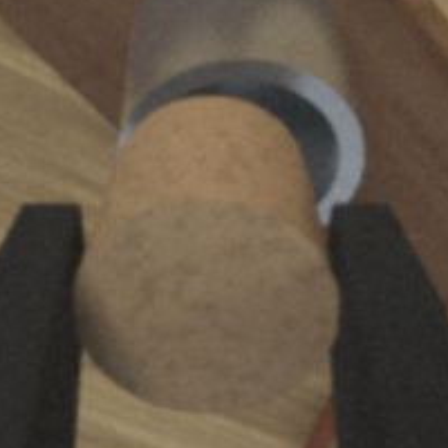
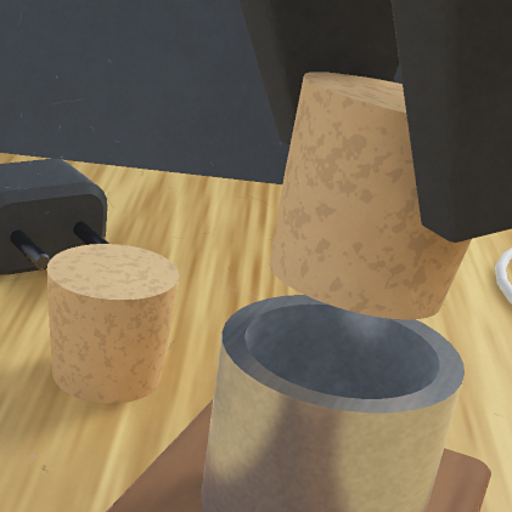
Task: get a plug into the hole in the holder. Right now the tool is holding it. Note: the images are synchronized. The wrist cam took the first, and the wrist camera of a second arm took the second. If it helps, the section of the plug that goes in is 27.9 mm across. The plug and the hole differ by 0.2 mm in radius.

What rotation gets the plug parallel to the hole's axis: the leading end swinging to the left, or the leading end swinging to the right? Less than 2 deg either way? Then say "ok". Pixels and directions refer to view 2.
right
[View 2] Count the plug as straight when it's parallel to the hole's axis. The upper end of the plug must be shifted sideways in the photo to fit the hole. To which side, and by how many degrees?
Left, 5.4°
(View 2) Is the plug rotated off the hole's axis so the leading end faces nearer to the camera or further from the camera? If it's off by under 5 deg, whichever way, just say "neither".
nearer
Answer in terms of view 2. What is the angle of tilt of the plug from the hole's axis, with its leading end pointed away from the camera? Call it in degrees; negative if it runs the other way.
-6.5
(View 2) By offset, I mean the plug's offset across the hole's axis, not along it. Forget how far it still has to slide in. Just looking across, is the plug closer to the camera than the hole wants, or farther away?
farther away
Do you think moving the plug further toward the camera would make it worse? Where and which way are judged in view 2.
No
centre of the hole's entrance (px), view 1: (241, 161)
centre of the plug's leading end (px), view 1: (211, 180)
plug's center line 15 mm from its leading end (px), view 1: (208, 246)
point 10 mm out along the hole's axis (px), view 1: (243, 208)
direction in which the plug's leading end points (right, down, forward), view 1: [0.03, -0.41, 0.91]
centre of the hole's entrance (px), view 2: (341, 347)
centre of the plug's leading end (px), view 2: (354, 283)
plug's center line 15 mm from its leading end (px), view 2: (384, 185)
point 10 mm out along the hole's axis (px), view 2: (353, 286)
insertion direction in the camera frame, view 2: [-0.06, 0.86, 0.50]
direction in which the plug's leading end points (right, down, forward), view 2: [-0.18, 0.89, 0.42]
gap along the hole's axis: 8 mm
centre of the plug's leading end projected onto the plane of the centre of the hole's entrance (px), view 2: (344, 331)
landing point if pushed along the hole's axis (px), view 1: (211, 142)
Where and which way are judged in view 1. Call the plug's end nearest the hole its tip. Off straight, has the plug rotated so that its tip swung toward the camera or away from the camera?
Away from the camera
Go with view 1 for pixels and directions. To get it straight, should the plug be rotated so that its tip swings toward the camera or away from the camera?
Toward the camera
